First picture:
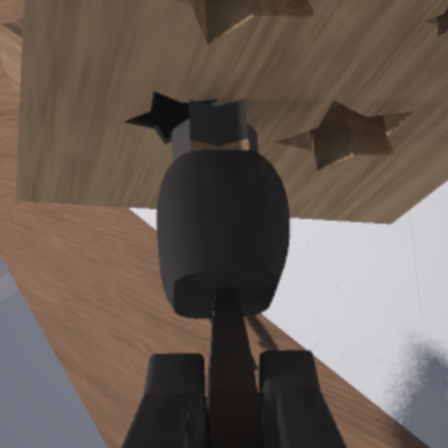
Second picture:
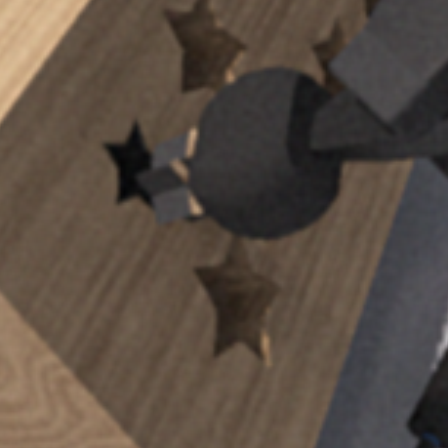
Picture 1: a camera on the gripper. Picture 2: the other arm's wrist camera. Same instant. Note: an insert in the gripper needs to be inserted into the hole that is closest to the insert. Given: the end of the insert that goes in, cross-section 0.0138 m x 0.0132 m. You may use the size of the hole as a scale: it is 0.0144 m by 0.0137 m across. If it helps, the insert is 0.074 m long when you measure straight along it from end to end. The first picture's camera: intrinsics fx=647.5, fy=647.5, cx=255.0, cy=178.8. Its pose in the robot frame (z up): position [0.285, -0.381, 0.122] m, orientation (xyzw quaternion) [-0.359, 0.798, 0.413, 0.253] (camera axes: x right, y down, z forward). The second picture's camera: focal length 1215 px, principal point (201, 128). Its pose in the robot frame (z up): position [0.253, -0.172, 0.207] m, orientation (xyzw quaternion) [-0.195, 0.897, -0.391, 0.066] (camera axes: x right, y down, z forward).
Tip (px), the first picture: (215, 120)
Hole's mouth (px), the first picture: (176, 118)
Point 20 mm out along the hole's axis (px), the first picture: (179, 234)
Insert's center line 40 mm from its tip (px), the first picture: (228, 372)
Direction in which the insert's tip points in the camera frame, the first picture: [-0.07, -0.86, 0.50]
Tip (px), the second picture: (164, 188)
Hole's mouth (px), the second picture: (137, 168)
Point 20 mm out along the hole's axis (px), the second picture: (236, 139)
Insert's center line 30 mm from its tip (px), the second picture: (319, 135)
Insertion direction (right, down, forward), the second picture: [-0.77, 0.23, 0.60]
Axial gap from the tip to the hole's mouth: 0.5 mm
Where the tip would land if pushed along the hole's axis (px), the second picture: (162, 189)
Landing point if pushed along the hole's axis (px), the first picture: (215, 117)

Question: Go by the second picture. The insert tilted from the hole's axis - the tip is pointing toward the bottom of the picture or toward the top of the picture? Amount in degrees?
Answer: Down, 3°

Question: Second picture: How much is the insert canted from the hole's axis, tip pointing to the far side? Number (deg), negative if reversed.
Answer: -2

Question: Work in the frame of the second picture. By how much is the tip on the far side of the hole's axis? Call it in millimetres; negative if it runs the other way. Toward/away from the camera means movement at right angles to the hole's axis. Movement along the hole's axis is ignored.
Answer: 4.5

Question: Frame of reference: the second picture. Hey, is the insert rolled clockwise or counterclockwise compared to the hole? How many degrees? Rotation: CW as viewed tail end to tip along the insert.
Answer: Counterclockwise, 13°

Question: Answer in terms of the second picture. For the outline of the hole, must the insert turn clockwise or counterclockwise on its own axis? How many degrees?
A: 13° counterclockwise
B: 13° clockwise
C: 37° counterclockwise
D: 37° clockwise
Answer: B
